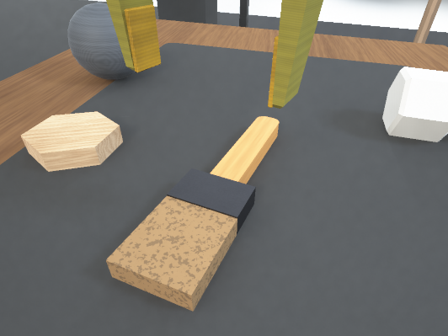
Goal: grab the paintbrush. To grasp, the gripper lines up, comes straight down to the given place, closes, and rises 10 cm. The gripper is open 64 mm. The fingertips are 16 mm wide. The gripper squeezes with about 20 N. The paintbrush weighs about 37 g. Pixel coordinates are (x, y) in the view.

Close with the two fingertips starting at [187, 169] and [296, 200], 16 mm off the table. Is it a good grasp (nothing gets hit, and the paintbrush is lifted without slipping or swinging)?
No.
